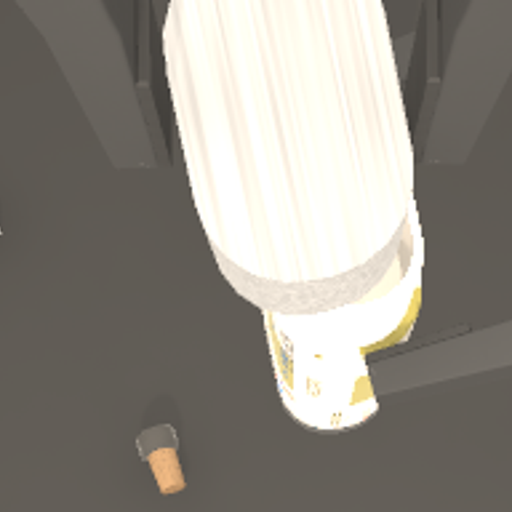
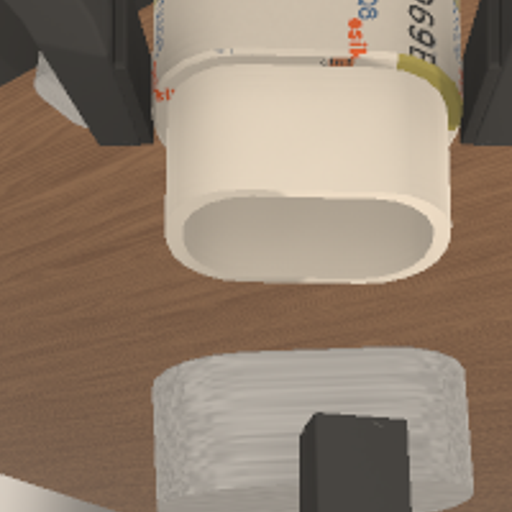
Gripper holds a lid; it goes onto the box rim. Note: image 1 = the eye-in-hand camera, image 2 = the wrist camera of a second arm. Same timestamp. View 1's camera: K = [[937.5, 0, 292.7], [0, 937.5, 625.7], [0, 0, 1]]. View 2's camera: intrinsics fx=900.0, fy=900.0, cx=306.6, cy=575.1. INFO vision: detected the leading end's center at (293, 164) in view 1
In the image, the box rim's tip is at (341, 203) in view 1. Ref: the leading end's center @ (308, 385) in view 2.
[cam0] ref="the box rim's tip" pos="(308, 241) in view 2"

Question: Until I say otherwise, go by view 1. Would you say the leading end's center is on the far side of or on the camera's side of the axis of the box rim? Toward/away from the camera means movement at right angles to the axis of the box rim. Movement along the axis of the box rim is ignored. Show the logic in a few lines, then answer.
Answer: View 1: leading end at (293, 164), box rim at (341, 203)
View 2: leading end at (308, 385), box rim at (308, 241)
Let g be the gap along the axis, d the offset away from view 1's camera, and s the offset to the right in view 1
s ≈ -8.3 mm
In view 1 it looks 4.7 mm out along the axis: 0.4 g + 0.91 d + 0.05 s = 4.7
In view 2 it looks 20.3 mm out along the axis: 0.87 g - 0.16 d - 0.47 s = 20.3
Solving: g = 18.4 mm, d = -2.5 mm
Answer: camera's side
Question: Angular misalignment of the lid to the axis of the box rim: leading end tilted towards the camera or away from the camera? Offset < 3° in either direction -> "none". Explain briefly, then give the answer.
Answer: If it were straight, the lid would be seen about 26° from end-on
It's seen about 22° from end-on
Its back end leans 26 - 22 = 4° towards the camera, so its leading end points away from the camera
Answer: away
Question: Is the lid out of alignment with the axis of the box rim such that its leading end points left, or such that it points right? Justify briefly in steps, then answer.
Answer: Leading end at (293, 164)
10 mm back along its center line: (291, 135)
If it were straight, that would be at (293, 131)
The difference has a component of 2.2 px left
At about 6.92 px/mm, that's 2.2 / 6.92 = 0.3 mm
Its back end leans asin(0.3 / 10) = 2° that way, so its leading end points right
Answer: right
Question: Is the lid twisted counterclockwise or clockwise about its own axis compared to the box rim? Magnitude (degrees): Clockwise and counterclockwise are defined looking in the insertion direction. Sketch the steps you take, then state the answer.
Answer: Across its leading end, its midline runs from (198, 187) to (389, 141)
Matched to the box rim, that would run from (198, 187) to (389, 141)
So it's rolled about 0°
Answer: 0°
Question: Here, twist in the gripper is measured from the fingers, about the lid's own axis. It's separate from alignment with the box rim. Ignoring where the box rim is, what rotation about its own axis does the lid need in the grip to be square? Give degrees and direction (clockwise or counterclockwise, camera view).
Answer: 11° clockwise
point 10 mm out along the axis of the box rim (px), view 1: (344, 176)
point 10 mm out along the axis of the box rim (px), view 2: (308, 306)
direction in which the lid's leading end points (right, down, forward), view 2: [-0.06, -0.99, 0.11]
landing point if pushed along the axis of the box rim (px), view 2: (307, 270)
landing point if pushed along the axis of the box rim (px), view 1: (293, 215)
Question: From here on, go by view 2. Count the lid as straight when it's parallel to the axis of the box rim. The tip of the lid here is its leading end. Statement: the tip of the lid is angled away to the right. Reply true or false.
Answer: false
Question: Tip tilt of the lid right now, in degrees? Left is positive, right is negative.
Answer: +3°
